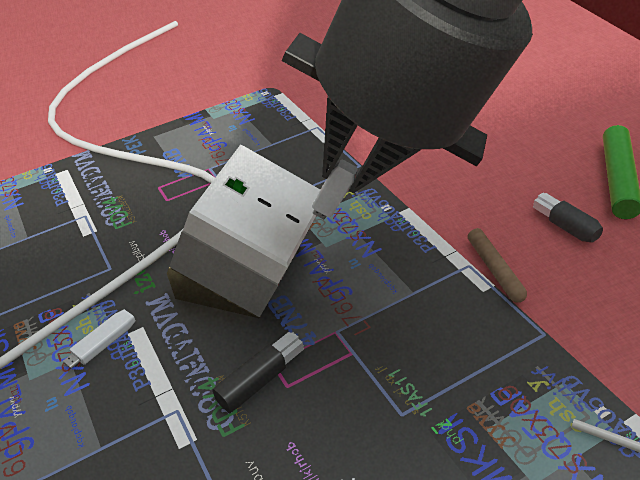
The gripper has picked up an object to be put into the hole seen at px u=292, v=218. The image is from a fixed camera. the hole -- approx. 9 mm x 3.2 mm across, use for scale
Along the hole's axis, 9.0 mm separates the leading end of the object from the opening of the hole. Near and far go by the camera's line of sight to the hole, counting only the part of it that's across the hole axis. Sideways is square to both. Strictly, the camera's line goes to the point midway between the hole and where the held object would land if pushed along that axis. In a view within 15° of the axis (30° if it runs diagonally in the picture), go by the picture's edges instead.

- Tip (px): (318, 215)
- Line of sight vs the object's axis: 39 deg
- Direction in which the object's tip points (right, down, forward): [-0.33, 0.51, 0.80]
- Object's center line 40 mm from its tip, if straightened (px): (345, 170)
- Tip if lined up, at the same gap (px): (297, 209)
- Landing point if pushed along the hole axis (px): (313, 224)

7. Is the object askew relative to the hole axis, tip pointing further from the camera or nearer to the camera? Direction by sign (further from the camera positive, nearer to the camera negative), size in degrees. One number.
5

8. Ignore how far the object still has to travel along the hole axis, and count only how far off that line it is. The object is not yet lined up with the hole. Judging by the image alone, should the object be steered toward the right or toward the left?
Toward the left

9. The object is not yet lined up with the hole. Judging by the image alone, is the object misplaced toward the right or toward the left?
Toward the right
